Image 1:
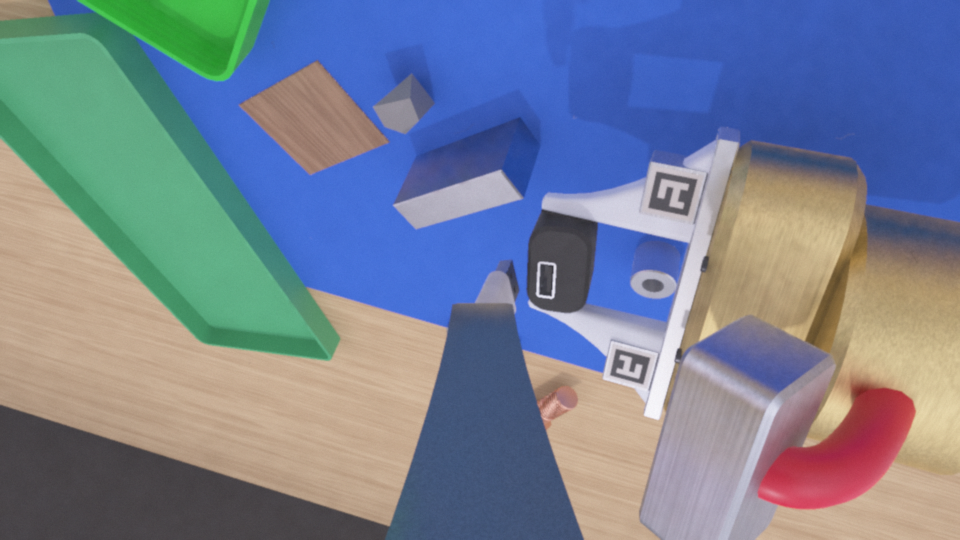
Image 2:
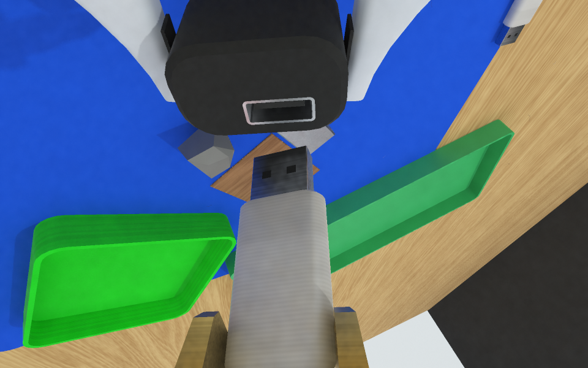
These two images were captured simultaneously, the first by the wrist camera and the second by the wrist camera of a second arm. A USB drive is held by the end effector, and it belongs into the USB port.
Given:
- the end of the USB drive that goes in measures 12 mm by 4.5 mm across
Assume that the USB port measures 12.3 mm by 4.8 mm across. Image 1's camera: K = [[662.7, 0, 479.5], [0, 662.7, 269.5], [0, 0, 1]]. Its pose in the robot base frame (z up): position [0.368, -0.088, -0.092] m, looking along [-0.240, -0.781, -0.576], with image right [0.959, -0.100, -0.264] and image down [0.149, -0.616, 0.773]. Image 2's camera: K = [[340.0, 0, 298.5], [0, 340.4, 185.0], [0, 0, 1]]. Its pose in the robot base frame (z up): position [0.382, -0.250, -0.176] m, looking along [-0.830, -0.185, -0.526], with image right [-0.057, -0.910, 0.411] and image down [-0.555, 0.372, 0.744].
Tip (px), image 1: (509, 275)
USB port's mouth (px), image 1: (546, 280)
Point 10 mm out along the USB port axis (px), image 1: (540, 295)
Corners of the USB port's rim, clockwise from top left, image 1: (539, 263), (554, 264), (552, 296), (538, 295)
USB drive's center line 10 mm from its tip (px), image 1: (503, 290)
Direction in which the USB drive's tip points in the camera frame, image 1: [0.24, -0.47, 0.85]
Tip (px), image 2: (283, 157)
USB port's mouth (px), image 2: (279, 111)
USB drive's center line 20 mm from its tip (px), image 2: (281, 240)
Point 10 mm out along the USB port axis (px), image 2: (278, 151)
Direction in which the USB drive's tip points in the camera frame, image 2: [-0.02, -0.81, 0.59]
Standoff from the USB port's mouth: 1.1 mm
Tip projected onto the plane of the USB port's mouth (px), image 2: (283, 153)
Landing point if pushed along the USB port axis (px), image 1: (510, 273)
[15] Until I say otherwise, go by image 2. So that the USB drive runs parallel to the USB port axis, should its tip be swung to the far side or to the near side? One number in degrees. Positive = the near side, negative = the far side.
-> 1
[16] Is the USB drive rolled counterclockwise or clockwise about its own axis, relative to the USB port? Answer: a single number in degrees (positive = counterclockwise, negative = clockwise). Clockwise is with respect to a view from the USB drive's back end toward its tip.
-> 14
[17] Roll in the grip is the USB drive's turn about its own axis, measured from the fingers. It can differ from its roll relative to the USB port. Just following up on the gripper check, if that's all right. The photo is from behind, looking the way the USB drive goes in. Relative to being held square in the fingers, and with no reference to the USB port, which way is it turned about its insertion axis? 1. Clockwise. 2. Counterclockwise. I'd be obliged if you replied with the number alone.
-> 2
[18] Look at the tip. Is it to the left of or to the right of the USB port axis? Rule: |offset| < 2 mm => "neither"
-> neither
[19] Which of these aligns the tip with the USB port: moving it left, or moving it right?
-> Left
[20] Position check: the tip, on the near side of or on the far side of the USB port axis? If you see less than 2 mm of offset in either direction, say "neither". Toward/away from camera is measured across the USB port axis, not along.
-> Far side
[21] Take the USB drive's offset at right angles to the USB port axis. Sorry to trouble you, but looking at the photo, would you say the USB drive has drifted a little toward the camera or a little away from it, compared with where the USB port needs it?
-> away
